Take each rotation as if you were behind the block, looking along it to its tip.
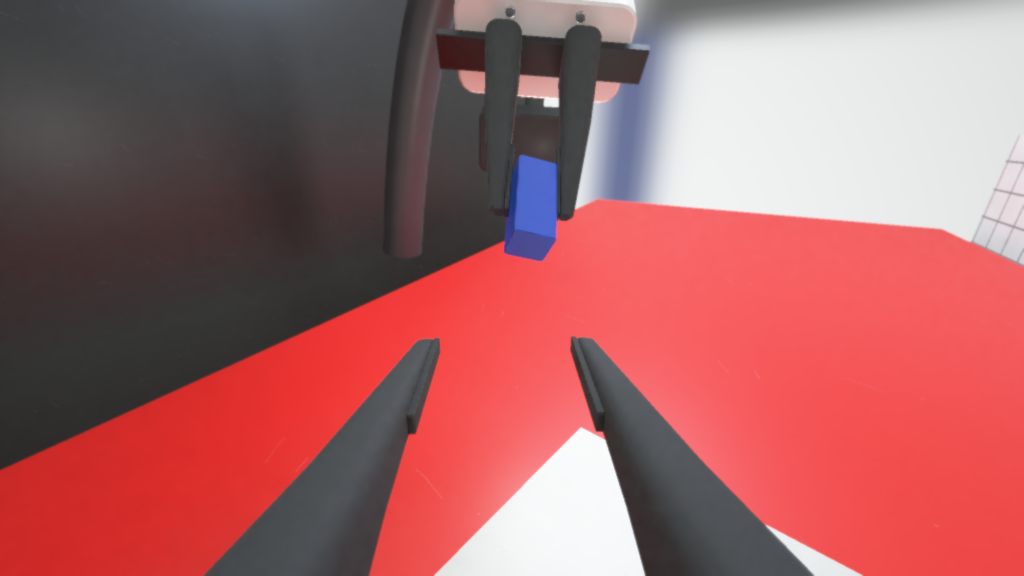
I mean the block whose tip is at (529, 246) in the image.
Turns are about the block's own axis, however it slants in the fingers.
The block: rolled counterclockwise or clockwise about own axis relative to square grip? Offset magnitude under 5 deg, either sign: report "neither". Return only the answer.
Counterclockwise
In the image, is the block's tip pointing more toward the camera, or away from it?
Toward
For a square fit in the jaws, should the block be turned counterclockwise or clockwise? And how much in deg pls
14 deg clockwise
